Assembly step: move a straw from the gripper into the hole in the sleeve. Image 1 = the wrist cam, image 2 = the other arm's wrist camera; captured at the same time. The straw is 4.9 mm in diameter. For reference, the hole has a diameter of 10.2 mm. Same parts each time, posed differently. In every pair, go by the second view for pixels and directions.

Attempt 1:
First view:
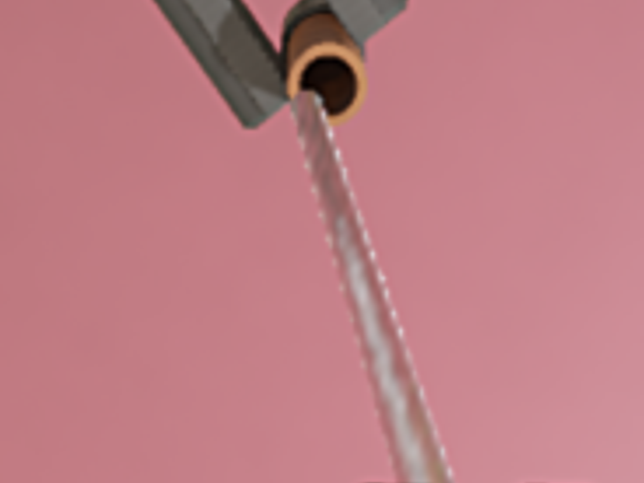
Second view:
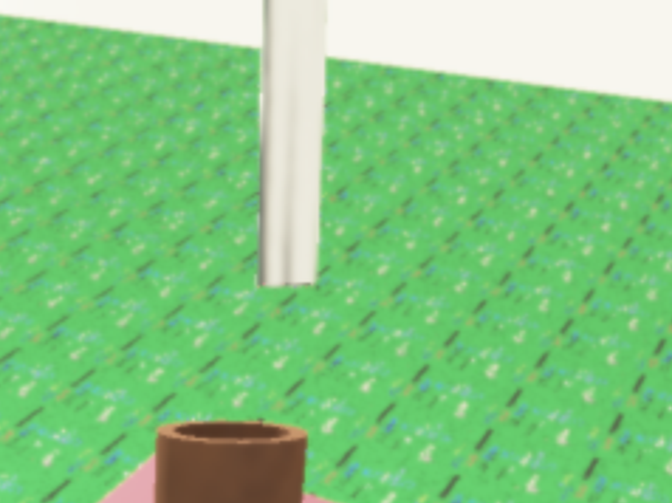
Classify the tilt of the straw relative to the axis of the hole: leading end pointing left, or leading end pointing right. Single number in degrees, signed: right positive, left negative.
2

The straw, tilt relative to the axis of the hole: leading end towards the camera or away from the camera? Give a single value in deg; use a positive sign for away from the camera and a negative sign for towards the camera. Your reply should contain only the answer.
-5

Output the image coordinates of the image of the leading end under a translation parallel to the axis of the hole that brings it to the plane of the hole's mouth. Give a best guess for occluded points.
(275, 434)

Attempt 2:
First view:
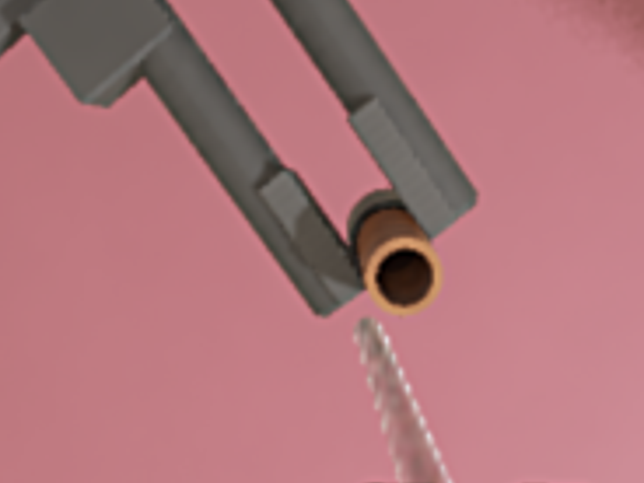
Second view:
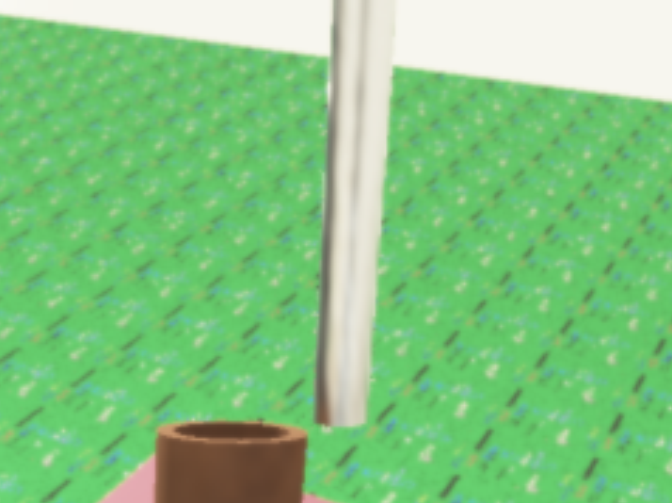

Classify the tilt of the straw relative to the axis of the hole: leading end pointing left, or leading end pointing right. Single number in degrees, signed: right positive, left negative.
2

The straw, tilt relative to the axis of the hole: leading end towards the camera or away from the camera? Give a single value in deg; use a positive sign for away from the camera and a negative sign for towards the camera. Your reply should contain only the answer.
5

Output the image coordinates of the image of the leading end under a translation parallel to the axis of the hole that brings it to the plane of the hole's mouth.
(339, 425)

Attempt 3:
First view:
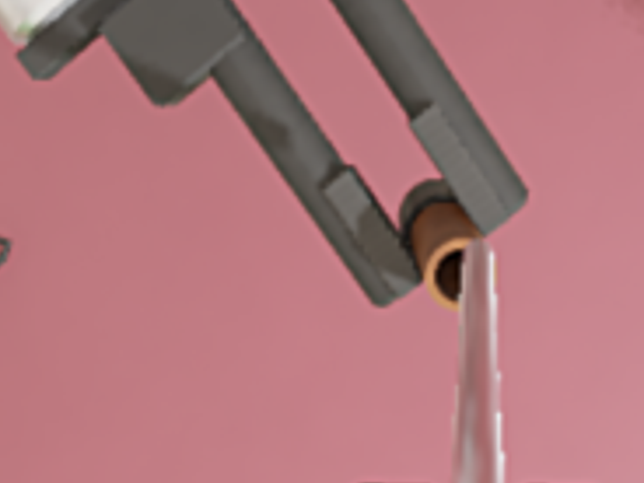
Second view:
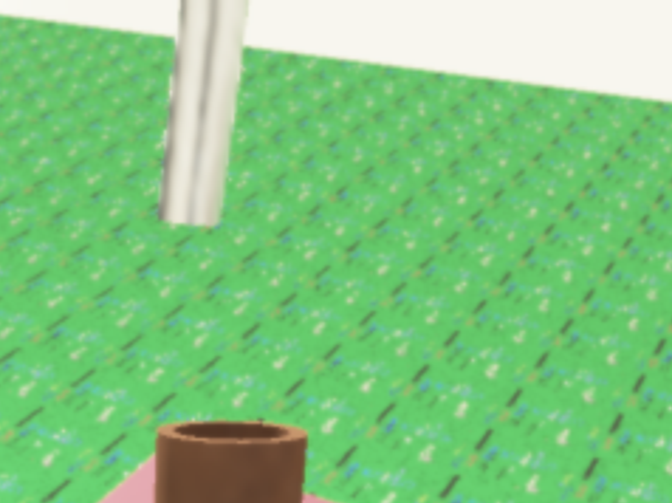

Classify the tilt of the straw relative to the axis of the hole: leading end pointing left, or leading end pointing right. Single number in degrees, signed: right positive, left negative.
-5

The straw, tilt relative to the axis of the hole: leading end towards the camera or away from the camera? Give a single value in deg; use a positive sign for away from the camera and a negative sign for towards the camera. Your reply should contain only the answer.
6

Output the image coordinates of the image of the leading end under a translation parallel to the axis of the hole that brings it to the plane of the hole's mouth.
(179, 442)
